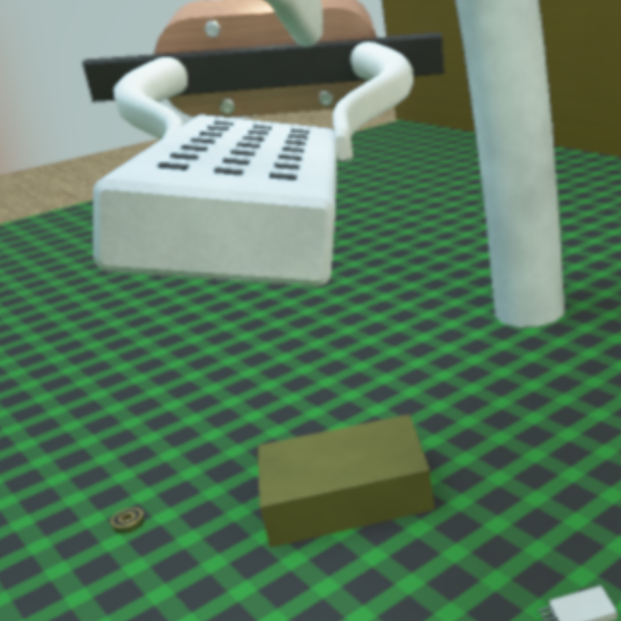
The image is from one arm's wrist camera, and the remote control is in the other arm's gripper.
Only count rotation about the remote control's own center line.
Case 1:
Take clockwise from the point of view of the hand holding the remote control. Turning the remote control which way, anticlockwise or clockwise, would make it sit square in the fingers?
Clockwise

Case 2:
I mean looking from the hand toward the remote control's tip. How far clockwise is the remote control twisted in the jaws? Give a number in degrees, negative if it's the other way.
-11

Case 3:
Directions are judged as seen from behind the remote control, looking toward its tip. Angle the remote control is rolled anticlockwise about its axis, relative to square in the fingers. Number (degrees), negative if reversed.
+11

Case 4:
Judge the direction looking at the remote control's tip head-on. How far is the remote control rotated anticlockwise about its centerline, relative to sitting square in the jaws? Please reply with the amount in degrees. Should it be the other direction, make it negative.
-11

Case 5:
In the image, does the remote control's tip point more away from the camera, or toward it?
Toward
